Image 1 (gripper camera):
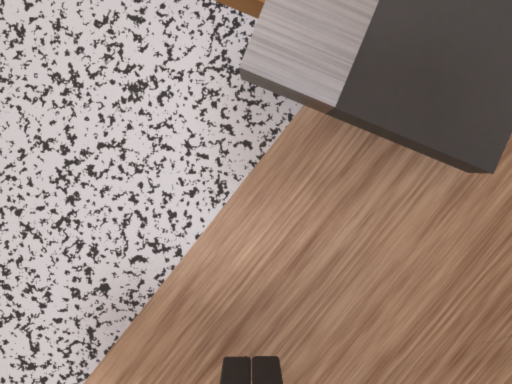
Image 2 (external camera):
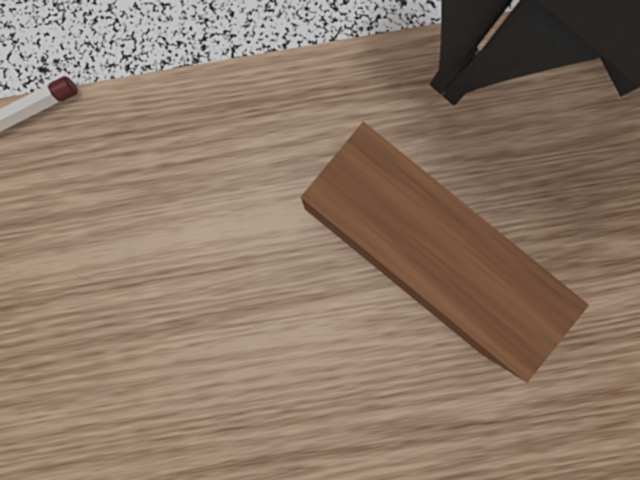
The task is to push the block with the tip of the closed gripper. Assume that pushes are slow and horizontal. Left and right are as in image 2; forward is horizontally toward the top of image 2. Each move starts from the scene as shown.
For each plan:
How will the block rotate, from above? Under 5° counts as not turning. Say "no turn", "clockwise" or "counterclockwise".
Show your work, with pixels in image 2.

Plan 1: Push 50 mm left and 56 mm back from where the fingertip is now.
Center of mass: [429, 251]
Path: [451, 84] to [338, 211]
Looking along the push, its line passes 39 mm right of the center of mass.
Pushing on the right turns it counterclockwise.
Answer: counterclockwise

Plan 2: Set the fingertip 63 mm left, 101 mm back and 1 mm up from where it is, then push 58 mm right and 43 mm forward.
Center of mass: [429, 251]
Path: [307, 316] to [442, 215]
Looking along the push, its line passes 8 mm left of the center of mass.
Pushing on the left turns it clockwise.
Answer: clockwise

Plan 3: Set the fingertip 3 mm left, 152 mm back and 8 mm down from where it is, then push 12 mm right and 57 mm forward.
Center of mass: [429, 251]
Path: [442, 426] to [467, 297]
Looking along the push, its line passes 25 mm right of the center of mass.
Pushing on the right turns it counterclockwise.
Answer: counterclockwise

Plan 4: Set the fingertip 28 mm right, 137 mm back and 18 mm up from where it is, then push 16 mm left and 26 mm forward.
Center of mass: [429, 251]
Path: [540, 414] to [498, 347]
Looking along the push, its line passes 1 mm right of the center of mass.
That leaves almost no lever to turn it.
Answer: no turn

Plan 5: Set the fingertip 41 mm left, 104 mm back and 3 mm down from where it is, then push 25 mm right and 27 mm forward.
Center of mass: [429, 251]
Path: [358, 319] to [415, 258]
The line of the push goes through the center of mass.
That leaves almost no lever to turn it.
Answer: no turn

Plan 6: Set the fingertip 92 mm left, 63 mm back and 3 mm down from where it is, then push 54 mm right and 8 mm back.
Center of mass: [429, 251]
Path: [242, 226] to [365, 244]
The line of the push goes through the center of mass.
The fingertip meets that side 59° from head-on, so it slides along it, and the force ends up left of the center of mass.
That turns it clockwise.
Answer: clockwise
